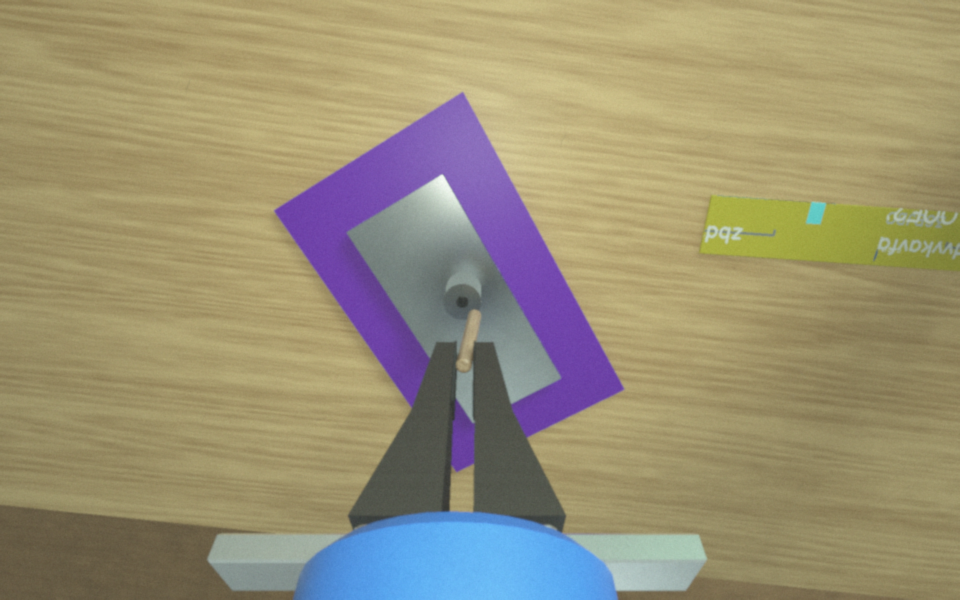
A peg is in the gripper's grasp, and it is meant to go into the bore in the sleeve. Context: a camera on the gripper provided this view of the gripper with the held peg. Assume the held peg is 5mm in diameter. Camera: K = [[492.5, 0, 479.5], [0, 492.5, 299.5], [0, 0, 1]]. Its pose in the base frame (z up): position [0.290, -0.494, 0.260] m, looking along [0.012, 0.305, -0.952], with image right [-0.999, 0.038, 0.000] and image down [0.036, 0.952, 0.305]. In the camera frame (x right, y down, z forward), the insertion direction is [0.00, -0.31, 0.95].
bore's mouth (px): (462, 302)
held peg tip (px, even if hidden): (474, 314)
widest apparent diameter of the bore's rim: 13 px
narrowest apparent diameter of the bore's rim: 12 px
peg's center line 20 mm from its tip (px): (469, 338)
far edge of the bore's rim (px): (461, 308)
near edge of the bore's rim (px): (462, 296)
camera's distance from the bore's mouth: 20.1 cm
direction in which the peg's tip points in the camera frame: [0.08, -0.37, 0.93]
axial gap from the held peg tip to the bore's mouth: 13.8 mm
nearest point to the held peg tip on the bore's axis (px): (461, 313)
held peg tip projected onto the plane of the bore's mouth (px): (475, 303)
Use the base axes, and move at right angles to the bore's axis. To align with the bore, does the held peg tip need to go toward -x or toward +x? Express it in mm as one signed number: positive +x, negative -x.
5.3
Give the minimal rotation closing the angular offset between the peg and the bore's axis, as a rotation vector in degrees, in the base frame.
[4, -5, 0]
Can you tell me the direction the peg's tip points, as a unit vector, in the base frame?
[-0.08, -0.06, -0.99]
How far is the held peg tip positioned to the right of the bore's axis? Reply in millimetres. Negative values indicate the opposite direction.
5.3
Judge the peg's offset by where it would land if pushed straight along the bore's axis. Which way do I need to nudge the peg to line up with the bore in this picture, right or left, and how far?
Left, 5.3 mm
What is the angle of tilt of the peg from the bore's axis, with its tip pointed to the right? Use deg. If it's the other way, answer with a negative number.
4
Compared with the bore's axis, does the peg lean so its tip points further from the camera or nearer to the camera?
nearer
